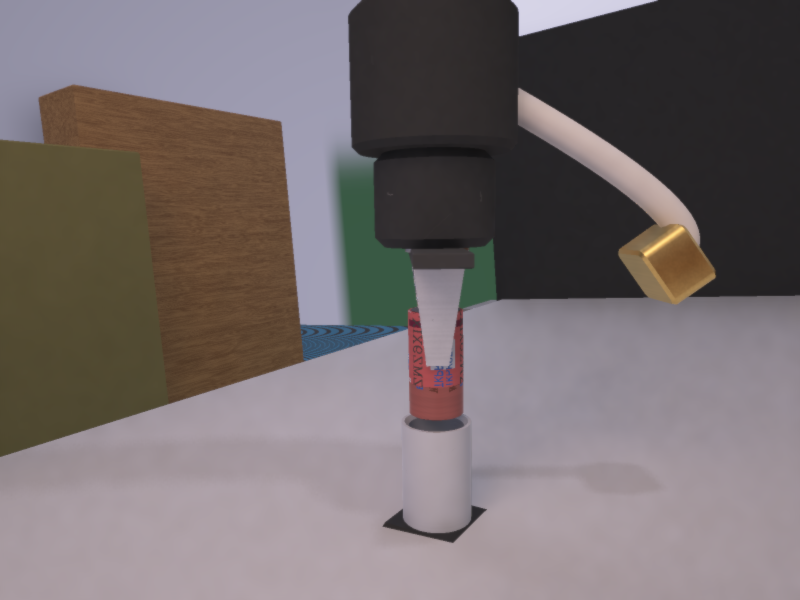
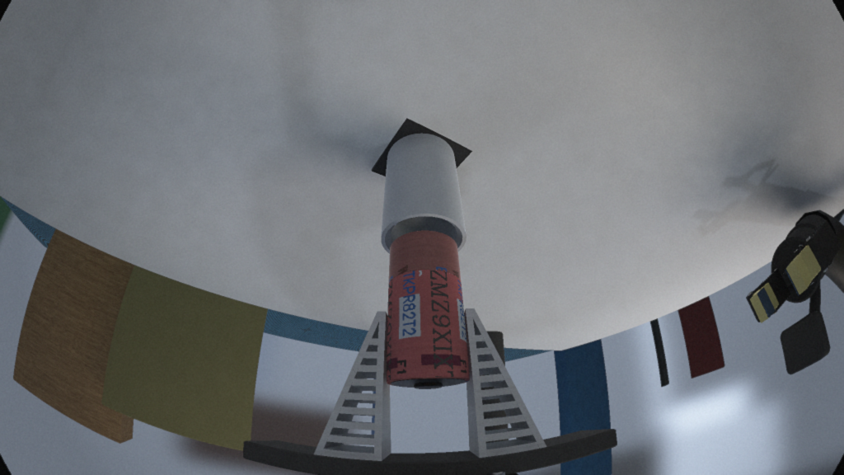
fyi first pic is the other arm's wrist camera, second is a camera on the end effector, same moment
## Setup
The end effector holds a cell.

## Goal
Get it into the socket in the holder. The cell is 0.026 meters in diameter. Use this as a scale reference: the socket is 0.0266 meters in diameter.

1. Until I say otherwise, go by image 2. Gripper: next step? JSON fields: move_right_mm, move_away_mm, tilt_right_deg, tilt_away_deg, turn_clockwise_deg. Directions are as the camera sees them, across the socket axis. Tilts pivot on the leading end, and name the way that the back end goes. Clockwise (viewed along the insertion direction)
{"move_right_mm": 0.1, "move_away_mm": 0.1, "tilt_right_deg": 0, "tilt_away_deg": 0, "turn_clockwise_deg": 0}
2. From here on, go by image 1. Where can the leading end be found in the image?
(436, 411)
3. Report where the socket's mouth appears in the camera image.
(436, 420)
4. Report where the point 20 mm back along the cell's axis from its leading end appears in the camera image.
(436, 371)
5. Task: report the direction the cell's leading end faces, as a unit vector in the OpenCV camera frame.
[0.02, 0.99, 0.14]
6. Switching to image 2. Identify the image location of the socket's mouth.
(423, 241)
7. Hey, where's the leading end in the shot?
(423, 250)
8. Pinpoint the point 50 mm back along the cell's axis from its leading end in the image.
(428, 383)
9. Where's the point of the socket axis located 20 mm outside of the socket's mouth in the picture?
(425, 287)
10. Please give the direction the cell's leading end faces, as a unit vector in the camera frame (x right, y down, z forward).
[-0.03, -0.82, 0.58]
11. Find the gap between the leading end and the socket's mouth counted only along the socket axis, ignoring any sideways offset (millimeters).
4.2 mm
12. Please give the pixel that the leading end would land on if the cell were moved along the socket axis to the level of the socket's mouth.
(423, 240)
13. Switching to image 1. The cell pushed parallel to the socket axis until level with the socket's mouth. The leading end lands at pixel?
(436, 420)
